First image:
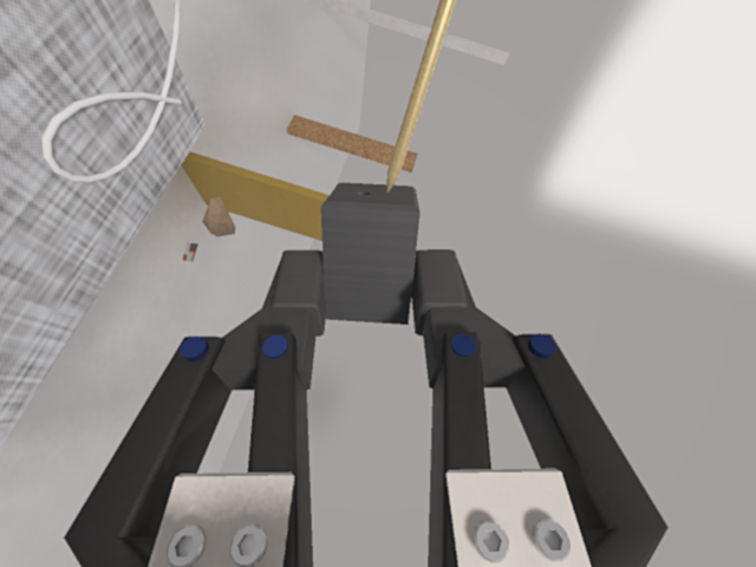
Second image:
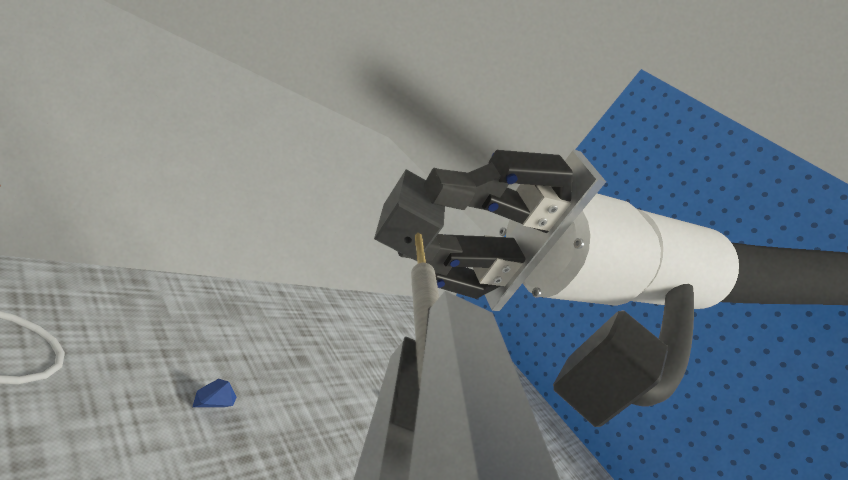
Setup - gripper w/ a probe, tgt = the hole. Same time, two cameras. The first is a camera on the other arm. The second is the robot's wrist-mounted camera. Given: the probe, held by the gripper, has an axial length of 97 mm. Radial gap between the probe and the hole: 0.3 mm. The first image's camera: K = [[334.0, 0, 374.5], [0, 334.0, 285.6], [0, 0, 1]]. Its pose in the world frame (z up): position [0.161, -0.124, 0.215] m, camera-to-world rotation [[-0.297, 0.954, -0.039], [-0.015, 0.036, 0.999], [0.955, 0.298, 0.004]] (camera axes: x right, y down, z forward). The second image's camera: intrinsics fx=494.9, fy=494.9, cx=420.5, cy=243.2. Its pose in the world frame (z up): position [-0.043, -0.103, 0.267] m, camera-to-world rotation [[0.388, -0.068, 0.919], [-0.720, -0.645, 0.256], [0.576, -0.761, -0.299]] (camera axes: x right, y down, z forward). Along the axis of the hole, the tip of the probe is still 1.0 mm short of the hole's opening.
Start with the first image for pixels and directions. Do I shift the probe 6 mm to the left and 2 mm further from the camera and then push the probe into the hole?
Not yet. Swing the probe's rear end 15° to the left, pivoting on its leading end. Then make that move, and guide it straight in.
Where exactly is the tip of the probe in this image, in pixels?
(387, 191)
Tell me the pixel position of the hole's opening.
(362, 193)
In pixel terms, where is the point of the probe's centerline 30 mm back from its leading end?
(437, 33)
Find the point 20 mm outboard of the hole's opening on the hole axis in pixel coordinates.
(364, 93)
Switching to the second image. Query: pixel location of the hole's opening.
(407, 240)
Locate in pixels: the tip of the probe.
(417, 233)
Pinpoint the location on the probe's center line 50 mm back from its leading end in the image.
(425, 290)
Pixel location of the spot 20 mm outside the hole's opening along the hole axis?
(402, 270)
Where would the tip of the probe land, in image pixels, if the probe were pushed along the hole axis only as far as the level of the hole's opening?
(418, 231)
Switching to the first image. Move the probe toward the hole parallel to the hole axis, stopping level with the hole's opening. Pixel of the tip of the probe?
(387, 196)
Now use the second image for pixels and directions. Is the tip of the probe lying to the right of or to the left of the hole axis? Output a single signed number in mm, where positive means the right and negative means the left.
4
